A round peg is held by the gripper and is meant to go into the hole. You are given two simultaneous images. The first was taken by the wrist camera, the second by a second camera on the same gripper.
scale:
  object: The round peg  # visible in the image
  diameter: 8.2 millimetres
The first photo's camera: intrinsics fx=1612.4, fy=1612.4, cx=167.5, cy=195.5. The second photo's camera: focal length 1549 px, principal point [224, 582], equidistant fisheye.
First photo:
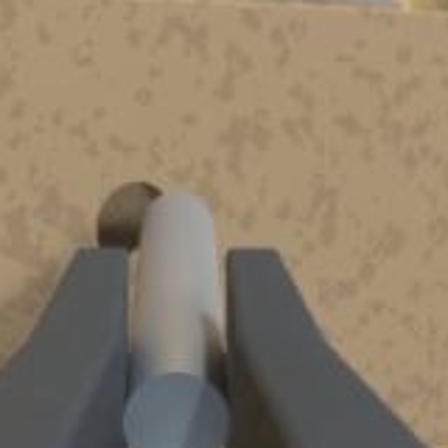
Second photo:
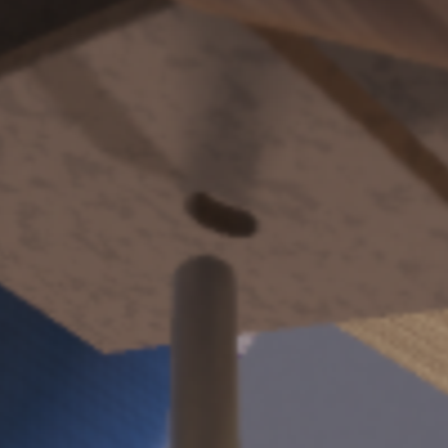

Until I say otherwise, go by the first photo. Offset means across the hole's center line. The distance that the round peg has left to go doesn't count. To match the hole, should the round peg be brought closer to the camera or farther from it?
Farther

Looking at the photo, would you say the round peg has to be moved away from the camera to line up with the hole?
Yes

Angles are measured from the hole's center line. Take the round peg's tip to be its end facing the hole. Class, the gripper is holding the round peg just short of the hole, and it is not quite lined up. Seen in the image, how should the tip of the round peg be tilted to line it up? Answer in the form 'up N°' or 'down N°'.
down 14°

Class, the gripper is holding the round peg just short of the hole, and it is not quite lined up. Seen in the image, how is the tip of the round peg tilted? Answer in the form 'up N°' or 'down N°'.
up 14°

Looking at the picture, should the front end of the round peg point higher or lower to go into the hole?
lower

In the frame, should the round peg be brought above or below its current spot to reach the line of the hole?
Below

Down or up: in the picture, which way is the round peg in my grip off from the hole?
up

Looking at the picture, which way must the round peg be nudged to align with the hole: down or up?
Down

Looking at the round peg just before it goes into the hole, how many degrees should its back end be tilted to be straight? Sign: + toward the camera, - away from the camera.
-31°

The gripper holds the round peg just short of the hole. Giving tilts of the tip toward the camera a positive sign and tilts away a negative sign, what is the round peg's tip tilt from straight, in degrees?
-31°
